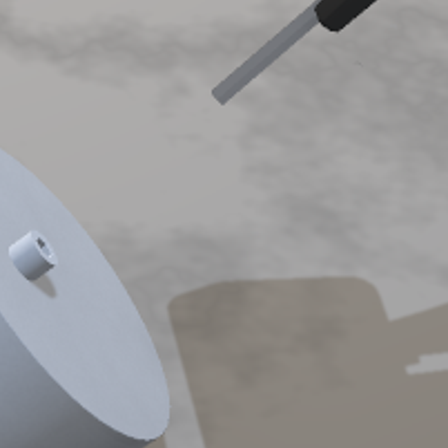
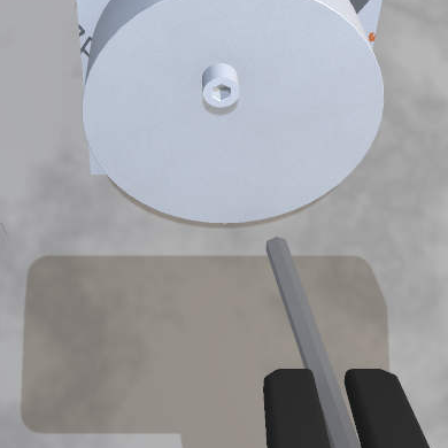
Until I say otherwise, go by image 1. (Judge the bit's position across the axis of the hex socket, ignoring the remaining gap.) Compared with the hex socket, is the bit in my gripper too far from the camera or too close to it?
It's too far from the camera.
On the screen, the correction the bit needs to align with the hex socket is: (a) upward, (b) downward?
(b) downward
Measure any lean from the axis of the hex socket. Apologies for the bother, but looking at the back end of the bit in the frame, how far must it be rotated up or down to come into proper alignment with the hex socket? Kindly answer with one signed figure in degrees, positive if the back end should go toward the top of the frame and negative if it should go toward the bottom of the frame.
-5°
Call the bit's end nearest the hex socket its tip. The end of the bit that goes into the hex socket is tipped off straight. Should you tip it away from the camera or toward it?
away
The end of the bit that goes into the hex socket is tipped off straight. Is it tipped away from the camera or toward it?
toward
